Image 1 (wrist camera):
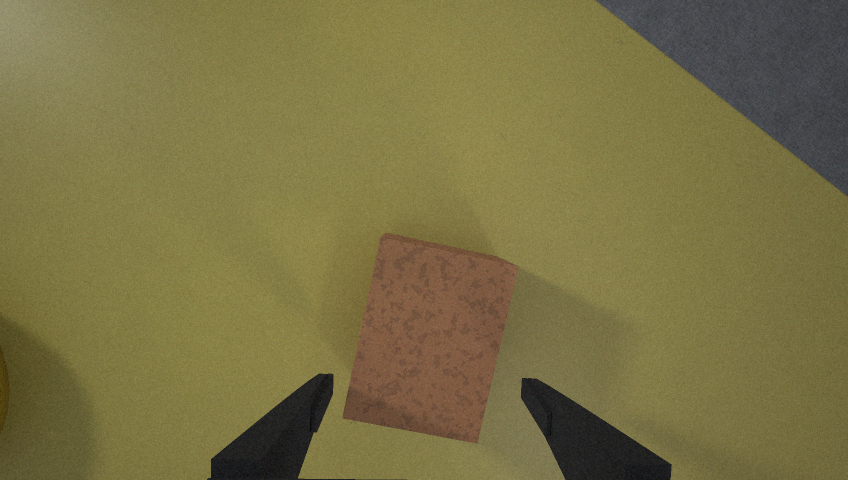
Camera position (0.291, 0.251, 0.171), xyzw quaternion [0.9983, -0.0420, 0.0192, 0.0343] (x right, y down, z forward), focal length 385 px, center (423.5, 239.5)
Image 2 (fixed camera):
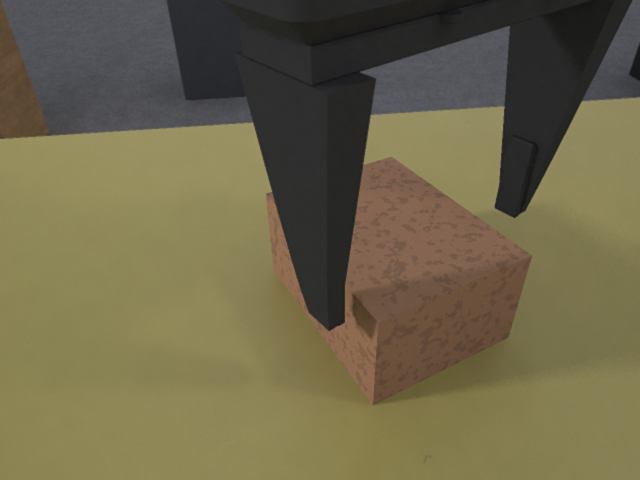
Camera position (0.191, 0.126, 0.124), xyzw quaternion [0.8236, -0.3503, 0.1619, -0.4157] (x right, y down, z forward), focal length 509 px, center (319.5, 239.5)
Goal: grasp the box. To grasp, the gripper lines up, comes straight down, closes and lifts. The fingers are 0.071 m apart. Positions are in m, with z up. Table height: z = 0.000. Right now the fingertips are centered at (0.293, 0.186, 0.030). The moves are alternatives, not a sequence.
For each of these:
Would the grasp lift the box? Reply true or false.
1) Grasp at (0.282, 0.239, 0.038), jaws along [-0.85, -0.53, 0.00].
false
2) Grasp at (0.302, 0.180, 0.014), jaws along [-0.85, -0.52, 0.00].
false
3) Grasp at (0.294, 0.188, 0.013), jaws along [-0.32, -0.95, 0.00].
false
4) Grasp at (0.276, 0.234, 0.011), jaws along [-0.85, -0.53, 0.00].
false
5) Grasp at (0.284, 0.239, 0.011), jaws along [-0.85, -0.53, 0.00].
false
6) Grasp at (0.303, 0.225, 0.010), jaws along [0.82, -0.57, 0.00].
true
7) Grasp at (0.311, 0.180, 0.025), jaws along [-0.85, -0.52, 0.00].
false
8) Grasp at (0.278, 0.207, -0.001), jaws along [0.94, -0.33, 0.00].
false
